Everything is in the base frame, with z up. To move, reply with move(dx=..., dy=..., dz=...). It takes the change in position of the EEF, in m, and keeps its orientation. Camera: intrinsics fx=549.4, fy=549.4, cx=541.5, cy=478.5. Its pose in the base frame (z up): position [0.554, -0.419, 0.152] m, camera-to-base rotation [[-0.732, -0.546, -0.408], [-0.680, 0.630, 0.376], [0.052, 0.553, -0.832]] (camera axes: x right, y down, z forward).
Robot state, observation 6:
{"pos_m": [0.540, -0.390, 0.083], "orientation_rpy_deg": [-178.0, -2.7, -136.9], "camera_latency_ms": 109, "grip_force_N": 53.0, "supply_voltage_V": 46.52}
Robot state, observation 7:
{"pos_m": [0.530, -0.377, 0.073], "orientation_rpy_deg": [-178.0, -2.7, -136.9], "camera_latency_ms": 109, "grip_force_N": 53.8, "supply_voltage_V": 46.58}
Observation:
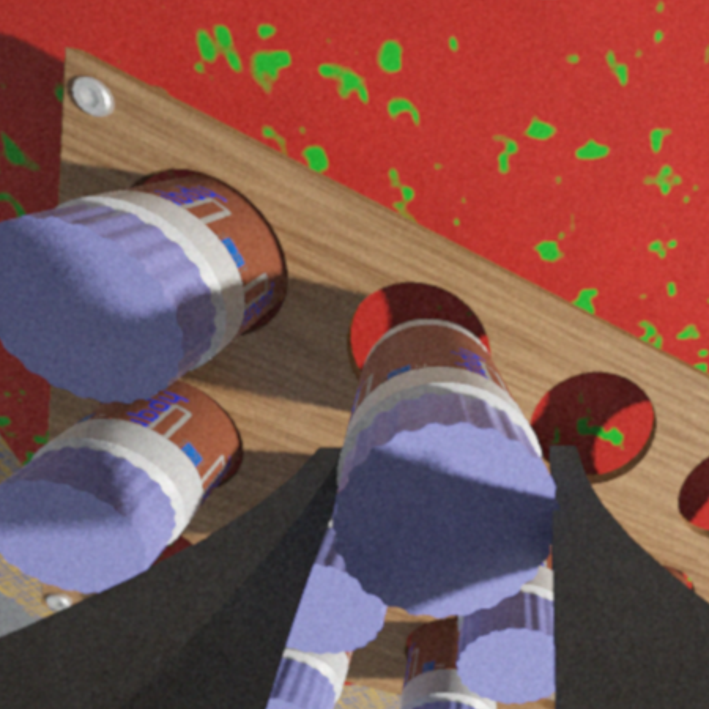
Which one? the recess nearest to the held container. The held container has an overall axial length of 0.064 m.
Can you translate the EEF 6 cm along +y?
move(dx=0.000, dy=0.060, dz=0.000)
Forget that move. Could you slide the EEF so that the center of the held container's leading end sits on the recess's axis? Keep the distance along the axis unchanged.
move(dx=0.005, dy=0.000, dz=0.000)
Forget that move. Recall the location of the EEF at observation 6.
[0.540, -0.390, 0.083]
